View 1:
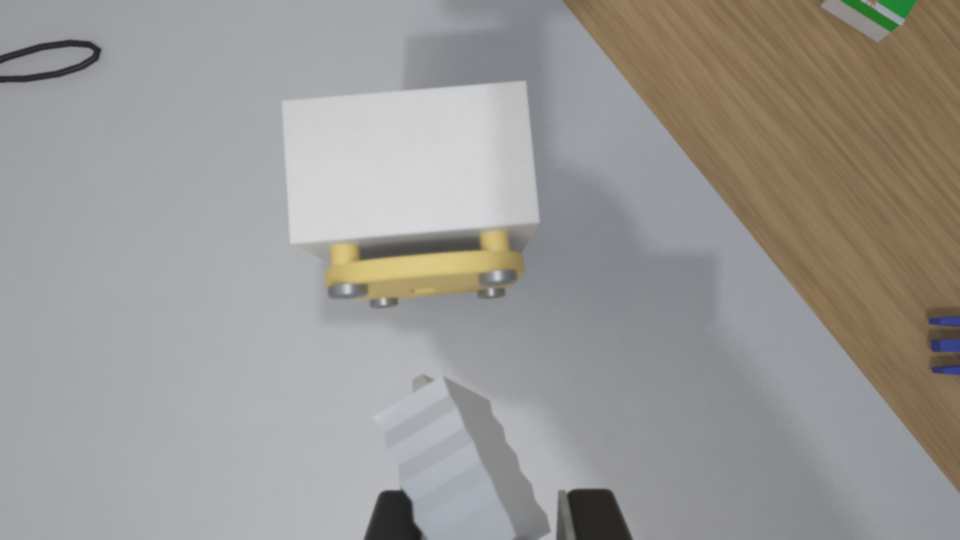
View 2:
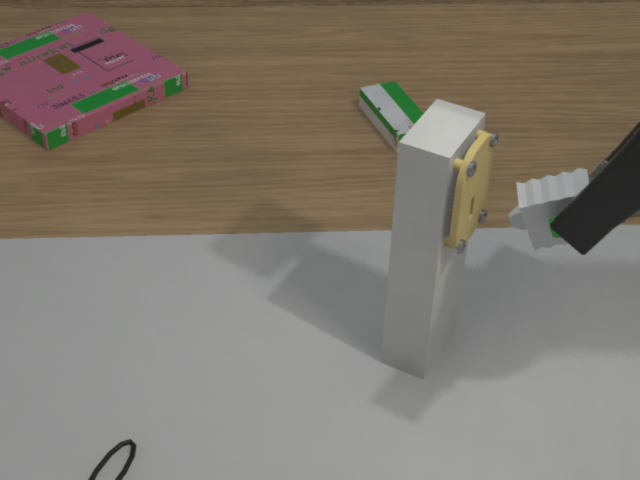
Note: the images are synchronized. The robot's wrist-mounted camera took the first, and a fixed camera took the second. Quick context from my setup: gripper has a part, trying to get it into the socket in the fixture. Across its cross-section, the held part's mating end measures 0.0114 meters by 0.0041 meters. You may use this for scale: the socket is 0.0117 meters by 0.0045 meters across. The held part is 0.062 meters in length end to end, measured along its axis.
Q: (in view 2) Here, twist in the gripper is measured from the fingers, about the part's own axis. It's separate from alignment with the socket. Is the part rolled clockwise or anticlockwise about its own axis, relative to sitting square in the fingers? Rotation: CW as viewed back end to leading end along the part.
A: Anticlockwise
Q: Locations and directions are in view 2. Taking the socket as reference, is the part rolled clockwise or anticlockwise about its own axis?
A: Anticlockwise
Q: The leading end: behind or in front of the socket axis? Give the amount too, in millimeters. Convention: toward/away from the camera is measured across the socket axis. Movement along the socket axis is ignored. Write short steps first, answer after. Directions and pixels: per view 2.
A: View 2: leading end at (510, 220), socket at (472, 207)
View 1: leading end at (423, 379), socket at (423, 290)
Let g be the gap along the axis, d the offset away from view 2's camera, and s the offset downward in view 2
s ≈ 0.2 mm
In view 2 it looks 17.9 mm out along the axis: 0.97 g + 0.24 d = 17.9
In view 1 it looks -1.3 mm across the axis (right is positive): 0.83 d - 0.56 s = -1.3
Solving: g = 18.8 mm, d = -1.4 mm
So: 1.4 mm in front
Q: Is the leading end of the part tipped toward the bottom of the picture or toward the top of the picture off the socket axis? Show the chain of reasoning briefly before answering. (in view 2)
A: Leading end at (510, 220)
20 mm back along its center line: (555, 210)
If it were straight, that would be at (553, 234)
The difference has a component of 23.2 px toward the top of the picture
At about 2.28 px/mm, that's 23.2 / 2.28 = 10.2 mm
Its back end leans asin(10.2 / 20) = 31° that way, so its leading end points toward the bottom of the picture
So: Down
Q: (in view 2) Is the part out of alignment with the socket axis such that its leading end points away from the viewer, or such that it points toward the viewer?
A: Toward
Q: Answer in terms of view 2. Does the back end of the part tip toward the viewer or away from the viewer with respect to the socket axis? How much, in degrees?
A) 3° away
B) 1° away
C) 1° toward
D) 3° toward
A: A
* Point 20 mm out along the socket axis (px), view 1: (430, 384)
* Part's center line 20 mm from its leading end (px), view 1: (463, 466)
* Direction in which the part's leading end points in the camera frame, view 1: [-0.43, -0.79, 0.44]
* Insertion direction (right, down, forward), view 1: [-0.09, -0.99, 0.10]
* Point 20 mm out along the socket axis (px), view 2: (513, 221)
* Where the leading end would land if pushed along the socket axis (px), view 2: (471, 207)
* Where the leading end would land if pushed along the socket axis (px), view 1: (416, 291)
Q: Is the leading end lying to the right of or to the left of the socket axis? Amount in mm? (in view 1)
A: 1.3 mm left
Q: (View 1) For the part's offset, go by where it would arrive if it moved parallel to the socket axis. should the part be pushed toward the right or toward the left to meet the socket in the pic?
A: toward the right
